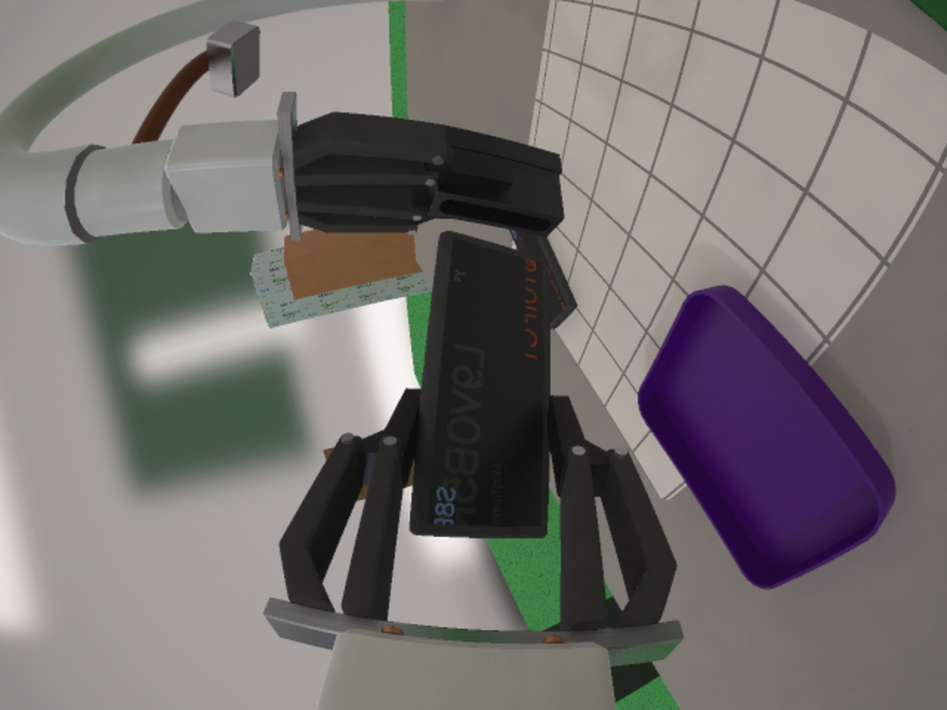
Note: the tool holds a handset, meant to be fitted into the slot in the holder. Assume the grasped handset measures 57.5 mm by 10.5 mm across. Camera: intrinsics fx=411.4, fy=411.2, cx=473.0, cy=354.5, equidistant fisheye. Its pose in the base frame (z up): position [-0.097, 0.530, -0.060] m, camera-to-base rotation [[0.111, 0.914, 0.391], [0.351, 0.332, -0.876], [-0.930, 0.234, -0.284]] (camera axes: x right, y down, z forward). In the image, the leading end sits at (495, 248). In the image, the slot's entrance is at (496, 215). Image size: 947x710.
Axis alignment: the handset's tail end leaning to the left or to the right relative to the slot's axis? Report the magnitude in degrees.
3° left

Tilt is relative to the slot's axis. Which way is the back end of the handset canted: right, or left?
It's canted left.

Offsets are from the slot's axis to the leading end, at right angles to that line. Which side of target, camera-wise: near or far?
Far.
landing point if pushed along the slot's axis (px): (494, 218)

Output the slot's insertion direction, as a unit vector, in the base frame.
[-0.78, -0.55, -0.31]

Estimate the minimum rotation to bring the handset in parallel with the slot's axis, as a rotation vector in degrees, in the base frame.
[-1, 4, -4]
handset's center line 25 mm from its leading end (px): (493, 291)

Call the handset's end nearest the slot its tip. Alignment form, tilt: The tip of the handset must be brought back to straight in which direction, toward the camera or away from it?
The tip must be brought back 6° toward the camera.
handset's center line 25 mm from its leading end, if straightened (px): (496, 294)

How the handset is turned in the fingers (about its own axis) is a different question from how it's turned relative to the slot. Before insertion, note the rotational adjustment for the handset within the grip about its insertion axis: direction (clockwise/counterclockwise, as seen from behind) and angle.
Counterclockwise, 22°

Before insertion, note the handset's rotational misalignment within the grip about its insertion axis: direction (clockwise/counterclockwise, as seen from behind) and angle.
Clockwise, 22°

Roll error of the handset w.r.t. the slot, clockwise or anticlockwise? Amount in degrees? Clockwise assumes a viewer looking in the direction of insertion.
3° clockwise

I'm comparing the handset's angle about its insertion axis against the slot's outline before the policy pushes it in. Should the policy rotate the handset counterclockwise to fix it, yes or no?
Yes.
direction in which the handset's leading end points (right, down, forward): [0.06, -0.93, 0.36]

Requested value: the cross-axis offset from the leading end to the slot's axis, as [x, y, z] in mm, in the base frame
[-1.5, 2.3, -0.3]
